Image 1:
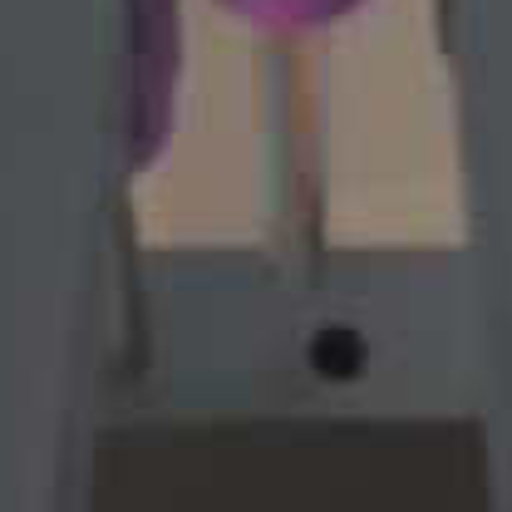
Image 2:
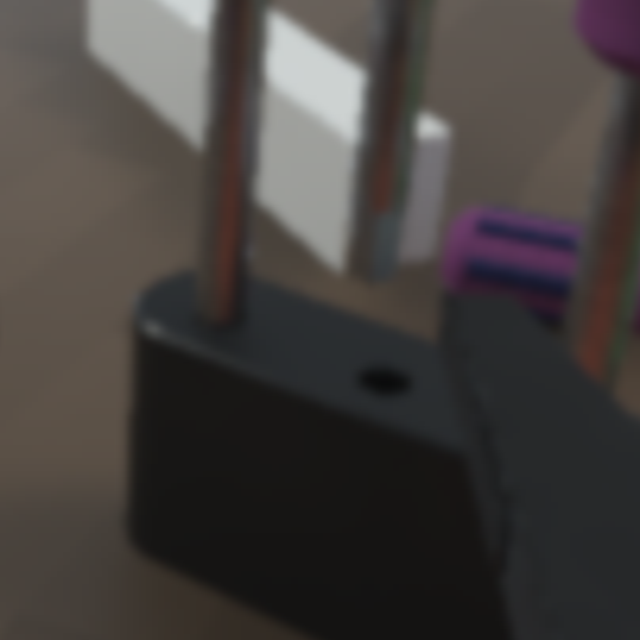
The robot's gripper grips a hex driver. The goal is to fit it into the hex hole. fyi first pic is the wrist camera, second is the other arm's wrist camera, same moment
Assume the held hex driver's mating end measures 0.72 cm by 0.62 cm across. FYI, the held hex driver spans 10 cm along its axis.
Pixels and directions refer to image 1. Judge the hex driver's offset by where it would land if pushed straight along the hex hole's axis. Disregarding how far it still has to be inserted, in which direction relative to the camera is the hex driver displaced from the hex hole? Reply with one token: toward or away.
away
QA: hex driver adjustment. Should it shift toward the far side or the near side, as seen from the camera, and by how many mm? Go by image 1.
Near side, 3 mm
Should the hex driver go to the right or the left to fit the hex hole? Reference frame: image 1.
It should go to the right.
